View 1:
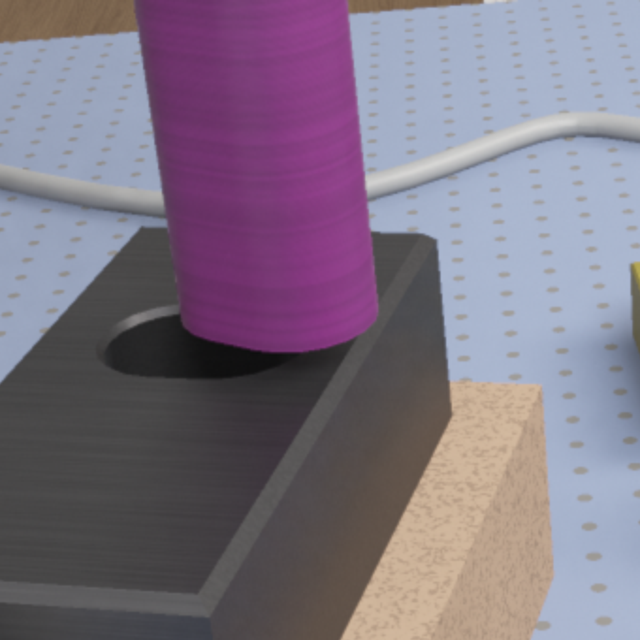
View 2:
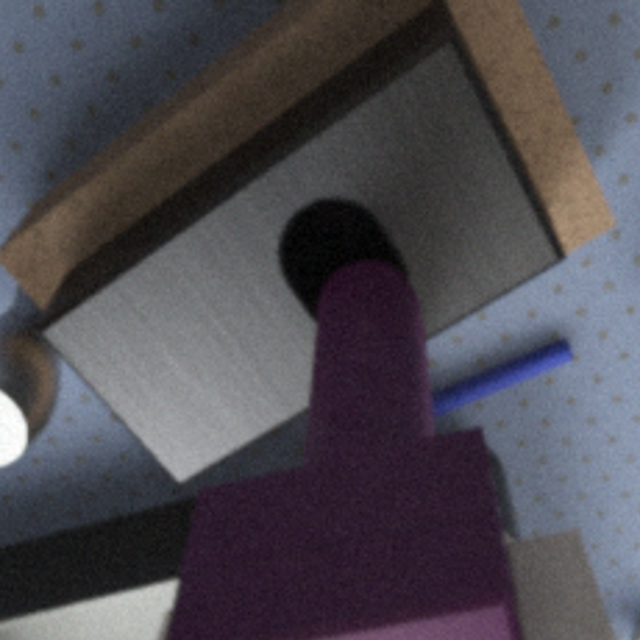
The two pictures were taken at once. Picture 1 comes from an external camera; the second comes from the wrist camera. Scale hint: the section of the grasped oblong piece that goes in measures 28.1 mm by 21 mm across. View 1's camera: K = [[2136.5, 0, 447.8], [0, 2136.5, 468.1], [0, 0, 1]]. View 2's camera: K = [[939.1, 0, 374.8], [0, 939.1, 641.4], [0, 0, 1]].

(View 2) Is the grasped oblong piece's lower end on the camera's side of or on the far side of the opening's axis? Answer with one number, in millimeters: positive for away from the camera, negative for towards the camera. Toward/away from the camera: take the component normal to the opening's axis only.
10
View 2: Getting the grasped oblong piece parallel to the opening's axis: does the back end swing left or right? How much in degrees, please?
Left, 0.2°
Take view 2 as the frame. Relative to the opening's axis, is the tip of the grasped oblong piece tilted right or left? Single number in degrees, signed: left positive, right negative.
0.2
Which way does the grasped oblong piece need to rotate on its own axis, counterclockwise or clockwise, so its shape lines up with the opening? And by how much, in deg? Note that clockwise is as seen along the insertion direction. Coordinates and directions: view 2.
Counterclockwise, 18.1°
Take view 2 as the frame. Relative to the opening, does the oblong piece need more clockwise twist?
No.
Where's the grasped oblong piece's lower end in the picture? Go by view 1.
(279, 313)
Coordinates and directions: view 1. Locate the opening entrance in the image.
(204, 339)
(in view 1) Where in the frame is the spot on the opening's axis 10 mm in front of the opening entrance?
(194, 273)
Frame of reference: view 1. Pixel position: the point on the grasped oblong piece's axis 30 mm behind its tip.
(252, 102)
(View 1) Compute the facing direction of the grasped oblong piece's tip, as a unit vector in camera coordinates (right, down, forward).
[0.08, 0.87, 0.48]
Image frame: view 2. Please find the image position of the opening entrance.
(344, 271)
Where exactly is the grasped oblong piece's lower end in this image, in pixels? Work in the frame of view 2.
(372, 327)
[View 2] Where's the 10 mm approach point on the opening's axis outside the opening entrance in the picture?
(343, 291)
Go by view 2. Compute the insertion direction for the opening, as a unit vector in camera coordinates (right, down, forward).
[0.00, -0.68, 0.73]
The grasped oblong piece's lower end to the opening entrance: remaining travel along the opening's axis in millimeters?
5 mm
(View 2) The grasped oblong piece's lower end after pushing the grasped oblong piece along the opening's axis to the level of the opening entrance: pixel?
(372, 318)
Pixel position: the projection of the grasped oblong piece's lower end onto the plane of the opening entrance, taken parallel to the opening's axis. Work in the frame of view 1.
(283, 344)
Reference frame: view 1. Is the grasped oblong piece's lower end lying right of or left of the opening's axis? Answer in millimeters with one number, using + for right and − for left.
11
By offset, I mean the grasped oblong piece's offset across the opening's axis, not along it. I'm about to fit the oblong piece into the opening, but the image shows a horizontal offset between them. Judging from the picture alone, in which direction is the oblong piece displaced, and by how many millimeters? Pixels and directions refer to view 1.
Right, 11 mm.
